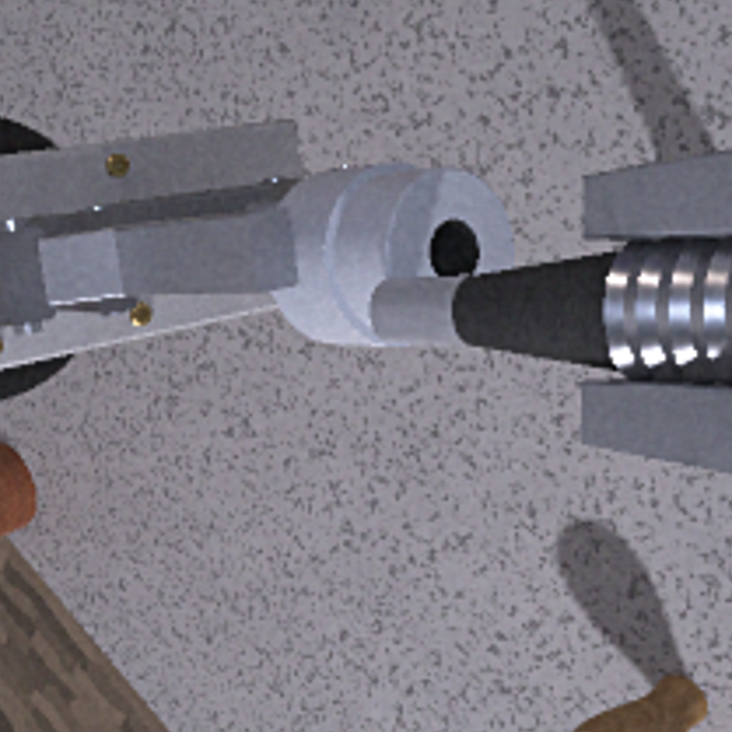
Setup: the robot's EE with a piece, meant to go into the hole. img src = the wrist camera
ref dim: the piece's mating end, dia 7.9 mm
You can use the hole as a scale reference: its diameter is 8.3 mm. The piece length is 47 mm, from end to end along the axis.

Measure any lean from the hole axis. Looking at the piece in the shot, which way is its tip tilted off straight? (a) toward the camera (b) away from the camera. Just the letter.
a

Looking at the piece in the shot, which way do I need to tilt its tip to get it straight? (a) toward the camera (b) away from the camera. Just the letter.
b

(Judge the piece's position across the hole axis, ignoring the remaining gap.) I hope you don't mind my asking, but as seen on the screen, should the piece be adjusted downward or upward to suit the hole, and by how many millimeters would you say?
Upward, 7 mm

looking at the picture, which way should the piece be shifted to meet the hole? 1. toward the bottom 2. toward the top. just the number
2

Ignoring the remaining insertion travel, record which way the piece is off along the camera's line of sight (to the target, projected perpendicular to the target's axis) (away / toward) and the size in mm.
Toward, 11 mm

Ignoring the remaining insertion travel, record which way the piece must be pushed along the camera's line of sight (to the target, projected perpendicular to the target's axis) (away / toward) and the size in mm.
Away, 11 mm

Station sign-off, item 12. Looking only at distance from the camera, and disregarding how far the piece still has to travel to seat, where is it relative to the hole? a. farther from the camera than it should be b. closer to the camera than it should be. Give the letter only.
b
